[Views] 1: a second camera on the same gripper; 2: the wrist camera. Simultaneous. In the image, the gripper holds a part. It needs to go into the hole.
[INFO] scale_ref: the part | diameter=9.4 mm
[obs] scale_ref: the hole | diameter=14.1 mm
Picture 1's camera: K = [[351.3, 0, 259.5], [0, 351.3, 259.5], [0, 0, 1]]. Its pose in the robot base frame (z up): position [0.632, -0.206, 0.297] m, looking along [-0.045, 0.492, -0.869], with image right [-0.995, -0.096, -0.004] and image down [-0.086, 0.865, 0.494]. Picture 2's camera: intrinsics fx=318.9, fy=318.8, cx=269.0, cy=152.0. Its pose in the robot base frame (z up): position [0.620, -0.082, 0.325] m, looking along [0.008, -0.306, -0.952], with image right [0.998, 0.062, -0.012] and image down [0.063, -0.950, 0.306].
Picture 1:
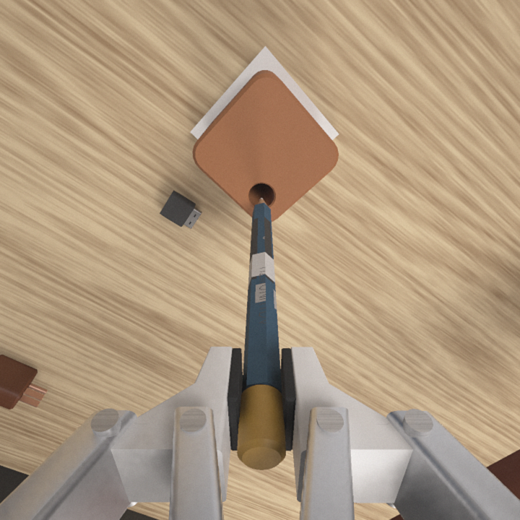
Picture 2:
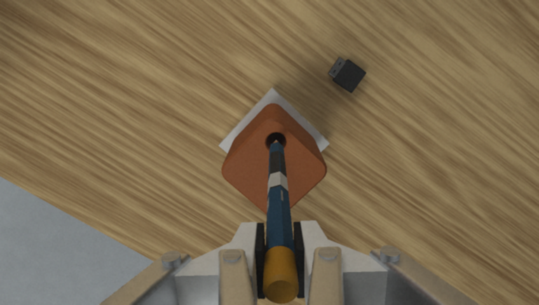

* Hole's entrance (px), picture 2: [276, 142]
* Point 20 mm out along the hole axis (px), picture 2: [276, 151]
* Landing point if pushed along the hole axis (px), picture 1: [261, 198]
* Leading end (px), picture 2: [276, 140]
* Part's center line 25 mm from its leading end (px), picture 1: [261, 216]
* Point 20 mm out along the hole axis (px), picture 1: [261, 210]
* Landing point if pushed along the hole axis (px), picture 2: [276, 140]
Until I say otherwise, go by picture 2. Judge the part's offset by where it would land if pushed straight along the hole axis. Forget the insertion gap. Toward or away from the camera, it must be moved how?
Away from the camera
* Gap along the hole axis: 0 mm
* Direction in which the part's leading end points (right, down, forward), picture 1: [0.00, -0.49, 0.87]
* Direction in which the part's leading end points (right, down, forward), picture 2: [0.01, -0.31, 0.95]
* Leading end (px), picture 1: [261, 198]
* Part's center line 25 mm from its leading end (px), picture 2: [276, 152]
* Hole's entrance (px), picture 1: [261, 196]
